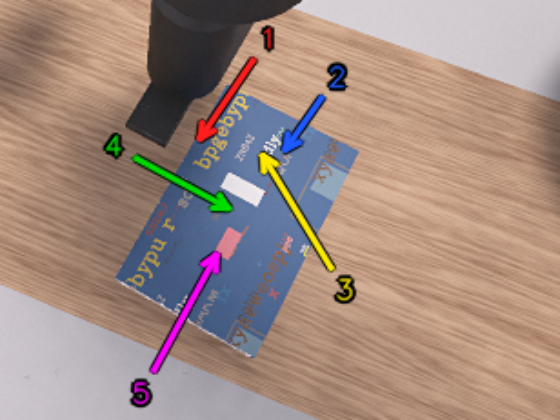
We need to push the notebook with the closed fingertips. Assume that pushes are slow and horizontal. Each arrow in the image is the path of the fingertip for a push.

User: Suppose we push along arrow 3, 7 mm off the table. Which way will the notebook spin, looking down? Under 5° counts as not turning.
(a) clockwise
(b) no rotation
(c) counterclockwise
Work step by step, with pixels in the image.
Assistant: The push goes from (331, 268) to (262, 155).
In the image, it goes mostly up.
The center of mass is at (238, 215).
The push's line passes right of the center of mass.
Pushing up, right of the center of mass, turns it counterclockwise.
Answer: c
